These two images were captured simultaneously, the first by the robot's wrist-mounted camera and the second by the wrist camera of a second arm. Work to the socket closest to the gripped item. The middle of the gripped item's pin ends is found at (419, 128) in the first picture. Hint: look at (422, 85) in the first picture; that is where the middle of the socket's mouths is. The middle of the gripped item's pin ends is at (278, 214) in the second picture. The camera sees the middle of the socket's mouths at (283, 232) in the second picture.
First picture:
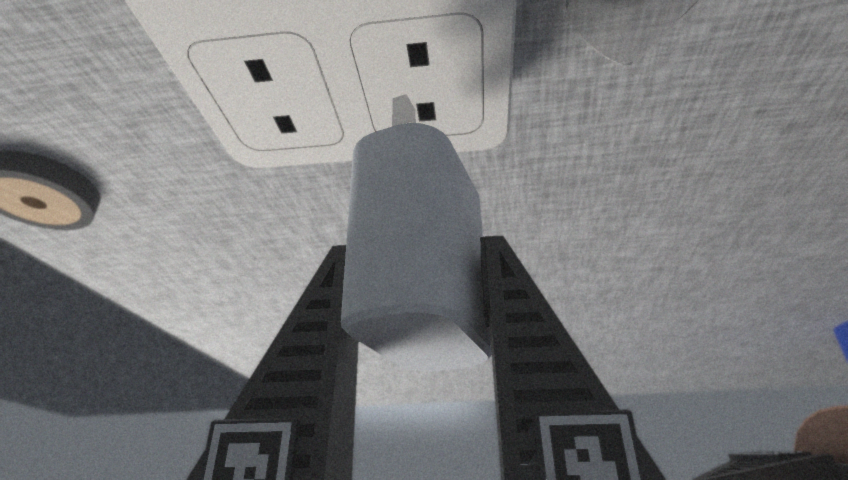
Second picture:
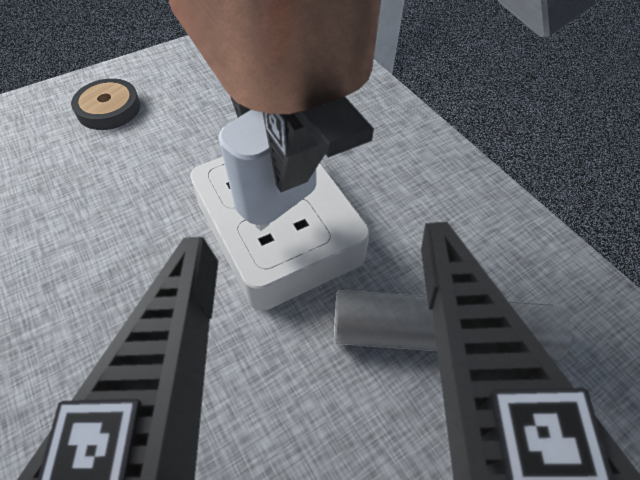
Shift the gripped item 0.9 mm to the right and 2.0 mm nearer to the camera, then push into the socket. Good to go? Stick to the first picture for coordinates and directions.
No. Roll the gripped item 15.8° clockwise, as seen from its back end. Then make that move, and push it straight in.

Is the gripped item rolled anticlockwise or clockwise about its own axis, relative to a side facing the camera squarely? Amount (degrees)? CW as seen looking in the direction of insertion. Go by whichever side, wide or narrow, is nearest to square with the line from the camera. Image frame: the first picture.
21.9° anticlockwise

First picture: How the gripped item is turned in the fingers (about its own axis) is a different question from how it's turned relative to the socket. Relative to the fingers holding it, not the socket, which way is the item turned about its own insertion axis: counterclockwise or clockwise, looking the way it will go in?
Counterclockwise

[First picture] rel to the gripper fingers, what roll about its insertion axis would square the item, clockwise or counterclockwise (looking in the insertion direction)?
clockwise
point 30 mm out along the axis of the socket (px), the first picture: (423, 162)
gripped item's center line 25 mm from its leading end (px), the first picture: (420, 200)
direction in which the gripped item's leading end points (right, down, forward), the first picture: [-0.01, -0.87, 0.49]
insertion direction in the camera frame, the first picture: [0.00, -0.86, 0.51]
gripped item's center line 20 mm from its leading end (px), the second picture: (275, 190)
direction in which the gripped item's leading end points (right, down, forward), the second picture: [0.00, 0.57, 0.82]
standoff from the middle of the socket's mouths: 15.8 mm
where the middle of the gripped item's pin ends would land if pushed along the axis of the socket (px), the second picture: (280, 231)
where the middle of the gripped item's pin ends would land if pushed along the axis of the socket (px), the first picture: (419, 90)
